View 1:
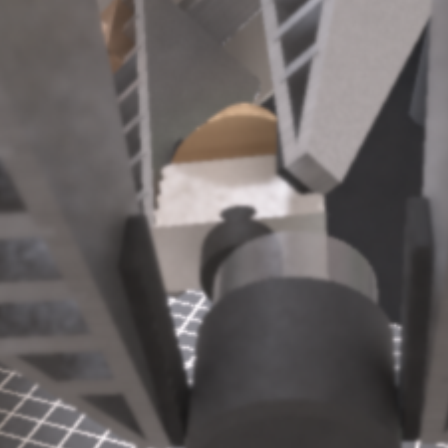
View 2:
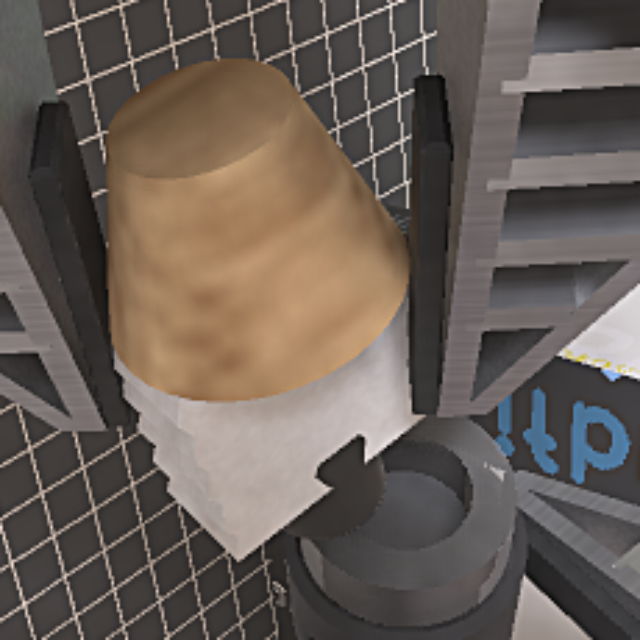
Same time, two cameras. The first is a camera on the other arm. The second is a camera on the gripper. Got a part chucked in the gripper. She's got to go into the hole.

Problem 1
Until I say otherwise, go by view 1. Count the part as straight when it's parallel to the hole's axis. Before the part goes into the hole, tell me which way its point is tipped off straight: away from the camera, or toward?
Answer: Toward
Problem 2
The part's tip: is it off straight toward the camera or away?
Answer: Toward, by 12°.
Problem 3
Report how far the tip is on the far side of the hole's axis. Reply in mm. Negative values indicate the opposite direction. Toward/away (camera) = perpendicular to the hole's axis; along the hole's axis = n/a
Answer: 3
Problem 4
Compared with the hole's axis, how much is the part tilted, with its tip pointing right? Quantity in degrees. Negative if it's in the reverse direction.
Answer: 1
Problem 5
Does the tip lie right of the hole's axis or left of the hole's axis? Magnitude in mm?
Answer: 6 mm left
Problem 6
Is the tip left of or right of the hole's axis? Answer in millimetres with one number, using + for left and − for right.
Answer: 6
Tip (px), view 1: x=240, y=280
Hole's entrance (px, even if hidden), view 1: x=295, y=291
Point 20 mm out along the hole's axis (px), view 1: x=296, y=175
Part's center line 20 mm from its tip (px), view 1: x=243, y=197
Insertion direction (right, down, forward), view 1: [-0.06, 0.81, -0.58]
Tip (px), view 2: x=324, y=490
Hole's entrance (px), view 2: x=405, y=490
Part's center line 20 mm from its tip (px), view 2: x=264, y=313
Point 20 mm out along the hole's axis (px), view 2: x=409, y=344
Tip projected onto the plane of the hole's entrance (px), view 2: x=326, y=517
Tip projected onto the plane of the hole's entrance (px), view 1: x=239, y=308
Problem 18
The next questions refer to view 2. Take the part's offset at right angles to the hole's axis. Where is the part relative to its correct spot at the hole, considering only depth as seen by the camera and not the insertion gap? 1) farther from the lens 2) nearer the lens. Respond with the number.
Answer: 2
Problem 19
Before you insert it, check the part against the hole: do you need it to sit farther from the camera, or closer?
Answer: Farther
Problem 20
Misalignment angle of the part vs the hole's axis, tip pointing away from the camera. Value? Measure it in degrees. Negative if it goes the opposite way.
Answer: -7
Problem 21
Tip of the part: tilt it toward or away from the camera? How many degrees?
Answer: Away, 7°
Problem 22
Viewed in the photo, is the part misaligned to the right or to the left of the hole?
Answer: Left
